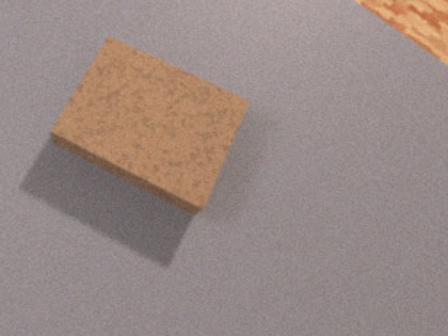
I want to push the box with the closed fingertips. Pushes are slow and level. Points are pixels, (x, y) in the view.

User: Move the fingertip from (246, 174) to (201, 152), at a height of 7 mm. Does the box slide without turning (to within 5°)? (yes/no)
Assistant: yes

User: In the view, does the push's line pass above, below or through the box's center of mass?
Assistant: Through it

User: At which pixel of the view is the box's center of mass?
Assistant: (149, 122)
